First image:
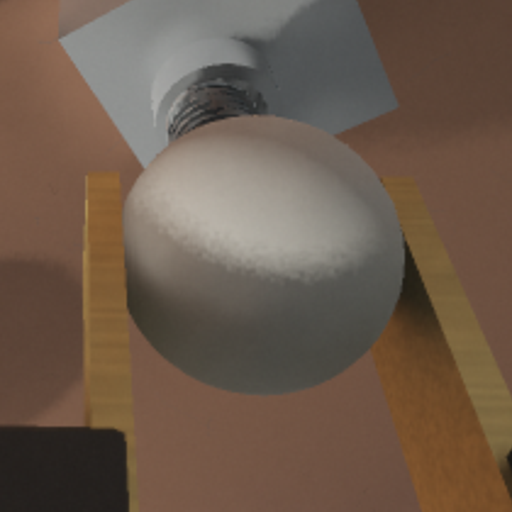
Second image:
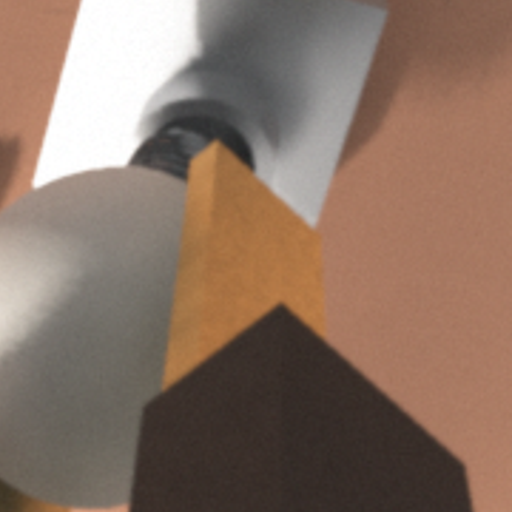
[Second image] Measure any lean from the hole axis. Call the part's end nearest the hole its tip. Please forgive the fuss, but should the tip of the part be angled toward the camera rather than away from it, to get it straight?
Yes

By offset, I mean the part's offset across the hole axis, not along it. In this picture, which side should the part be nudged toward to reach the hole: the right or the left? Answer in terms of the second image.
It should be nudged toward the right.

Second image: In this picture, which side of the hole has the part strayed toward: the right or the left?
It has strayed toward the left.

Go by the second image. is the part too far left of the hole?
yes

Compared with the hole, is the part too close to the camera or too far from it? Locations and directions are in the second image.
Too far

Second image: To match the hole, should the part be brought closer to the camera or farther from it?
Closer

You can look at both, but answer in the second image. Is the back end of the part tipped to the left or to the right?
left

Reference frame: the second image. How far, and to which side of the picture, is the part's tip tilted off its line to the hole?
5° to the right
